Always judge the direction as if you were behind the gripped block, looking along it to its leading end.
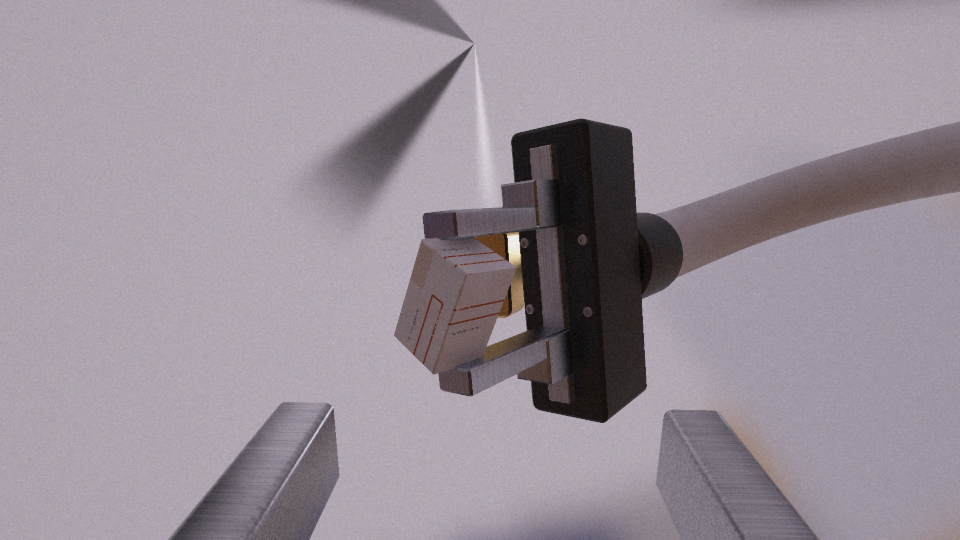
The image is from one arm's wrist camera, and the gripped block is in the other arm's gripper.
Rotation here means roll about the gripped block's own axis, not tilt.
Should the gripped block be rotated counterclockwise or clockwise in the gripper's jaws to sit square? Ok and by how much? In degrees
29.6 degrees clockwise

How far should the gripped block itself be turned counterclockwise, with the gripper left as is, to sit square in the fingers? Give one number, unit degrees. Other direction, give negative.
-29.6

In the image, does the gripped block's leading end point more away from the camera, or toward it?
toward
